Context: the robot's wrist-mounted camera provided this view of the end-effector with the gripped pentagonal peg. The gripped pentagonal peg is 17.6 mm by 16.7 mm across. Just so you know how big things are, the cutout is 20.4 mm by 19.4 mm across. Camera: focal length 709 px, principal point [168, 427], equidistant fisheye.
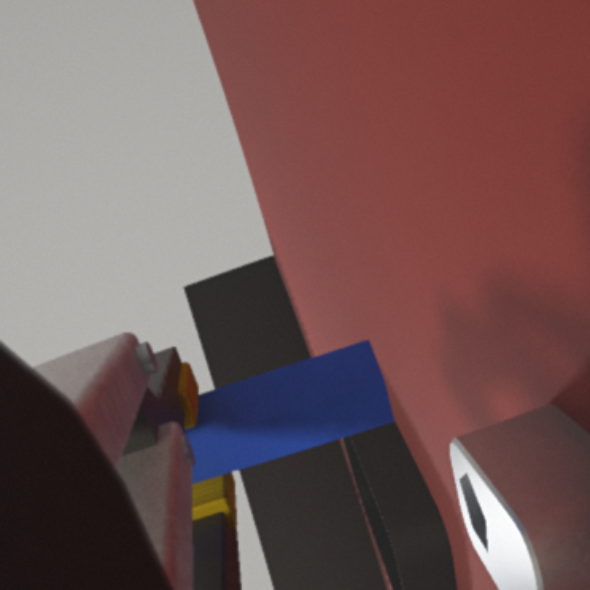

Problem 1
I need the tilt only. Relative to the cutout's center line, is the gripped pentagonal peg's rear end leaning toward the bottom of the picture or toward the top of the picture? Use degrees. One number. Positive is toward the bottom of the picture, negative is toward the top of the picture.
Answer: -1

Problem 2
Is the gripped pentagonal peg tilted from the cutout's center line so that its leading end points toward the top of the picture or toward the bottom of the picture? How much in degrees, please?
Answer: 1 degree down

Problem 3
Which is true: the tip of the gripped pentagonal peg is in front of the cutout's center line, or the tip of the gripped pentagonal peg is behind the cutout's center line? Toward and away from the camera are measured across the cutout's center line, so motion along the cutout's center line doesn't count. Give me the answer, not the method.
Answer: In front

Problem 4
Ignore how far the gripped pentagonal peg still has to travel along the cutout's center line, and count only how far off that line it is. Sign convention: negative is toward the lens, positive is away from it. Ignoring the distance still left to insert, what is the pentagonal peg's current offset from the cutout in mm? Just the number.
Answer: -18

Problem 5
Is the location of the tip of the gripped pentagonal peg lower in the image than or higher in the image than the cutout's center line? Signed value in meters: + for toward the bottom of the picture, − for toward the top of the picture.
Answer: -0.034

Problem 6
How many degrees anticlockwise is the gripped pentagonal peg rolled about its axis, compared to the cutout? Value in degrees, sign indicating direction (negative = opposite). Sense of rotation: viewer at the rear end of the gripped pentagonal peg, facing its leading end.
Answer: 0
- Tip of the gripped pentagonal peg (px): [380, 380]
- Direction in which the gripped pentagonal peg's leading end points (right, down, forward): [0.93, -0.30, -0.23]
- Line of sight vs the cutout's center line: 79 degrees
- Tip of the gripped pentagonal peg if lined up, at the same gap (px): [419, 530]
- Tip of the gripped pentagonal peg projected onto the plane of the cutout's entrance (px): [441, 359]
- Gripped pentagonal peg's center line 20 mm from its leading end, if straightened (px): [290, 410]
